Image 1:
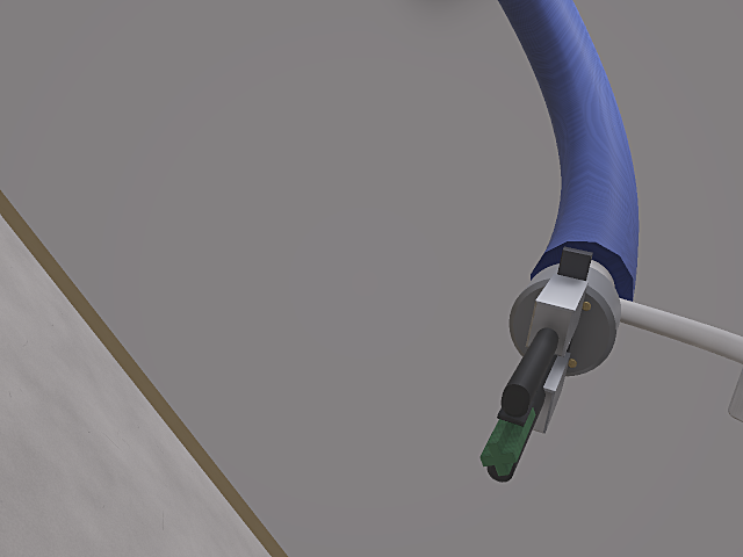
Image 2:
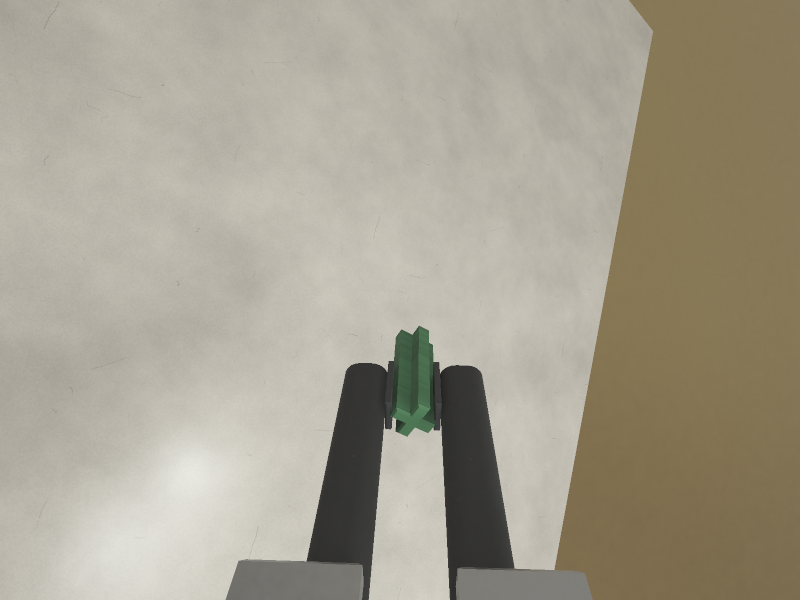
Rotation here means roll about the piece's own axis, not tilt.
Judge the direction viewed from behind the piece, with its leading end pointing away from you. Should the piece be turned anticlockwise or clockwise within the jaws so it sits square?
anticlockwise
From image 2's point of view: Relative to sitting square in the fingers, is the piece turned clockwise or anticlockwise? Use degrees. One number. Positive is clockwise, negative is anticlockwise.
30
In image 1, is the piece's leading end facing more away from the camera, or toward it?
toward
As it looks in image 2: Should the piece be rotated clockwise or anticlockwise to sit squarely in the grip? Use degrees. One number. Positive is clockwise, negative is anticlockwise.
-30
